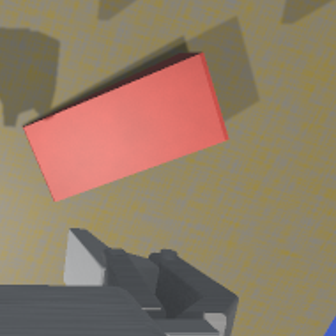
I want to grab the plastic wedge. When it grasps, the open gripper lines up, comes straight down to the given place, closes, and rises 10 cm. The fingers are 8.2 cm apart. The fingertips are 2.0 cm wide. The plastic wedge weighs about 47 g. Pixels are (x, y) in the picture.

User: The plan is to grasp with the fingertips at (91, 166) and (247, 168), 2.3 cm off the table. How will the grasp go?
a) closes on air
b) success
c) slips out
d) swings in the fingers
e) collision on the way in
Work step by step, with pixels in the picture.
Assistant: Way in: clear.
Between the pads: nothing. They close 0.5 cm short of it.
Answer: a
